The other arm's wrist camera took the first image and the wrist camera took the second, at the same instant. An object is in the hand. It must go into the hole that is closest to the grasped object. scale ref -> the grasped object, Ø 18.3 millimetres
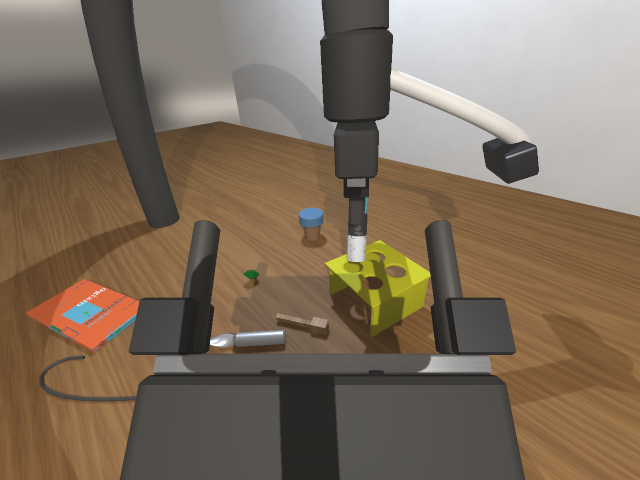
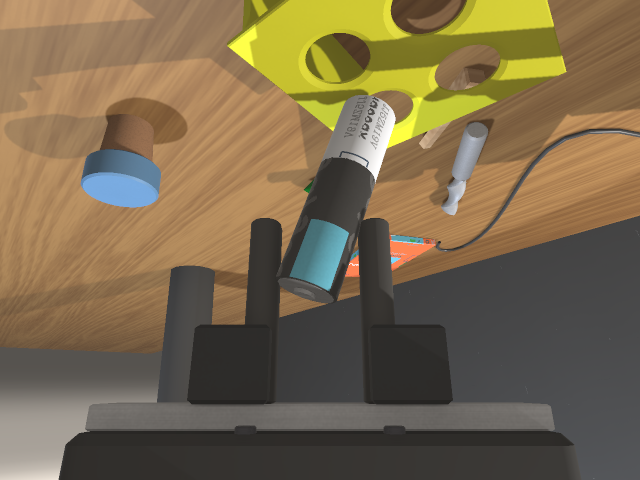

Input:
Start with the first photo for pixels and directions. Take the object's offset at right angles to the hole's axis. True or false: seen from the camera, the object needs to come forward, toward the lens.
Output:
True

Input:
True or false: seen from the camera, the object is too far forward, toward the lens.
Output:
False

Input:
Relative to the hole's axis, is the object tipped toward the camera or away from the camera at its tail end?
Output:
away

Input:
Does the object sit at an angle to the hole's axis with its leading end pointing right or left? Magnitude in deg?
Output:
1° left

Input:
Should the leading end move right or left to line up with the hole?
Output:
left
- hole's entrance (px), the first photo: (353, 265)
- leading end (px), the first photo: (356, 259)
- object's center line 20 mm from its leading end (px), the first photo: (356, 239)
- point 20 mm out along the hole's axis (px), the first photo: (353, 249)
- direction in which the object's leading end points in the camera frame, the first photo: [-0.02, 0.98, 0.20]
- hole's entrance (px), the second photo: (385, 112)
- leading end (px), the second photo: (369, 114)
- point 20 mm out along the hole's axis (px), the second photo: (391, 161)
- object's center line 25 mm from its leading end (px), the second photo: (347, 174)
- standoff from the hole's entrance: 3 mm
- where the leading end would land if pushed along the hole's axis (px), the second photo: (368, 107)
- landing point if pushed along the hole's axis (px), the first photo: (356, 262)
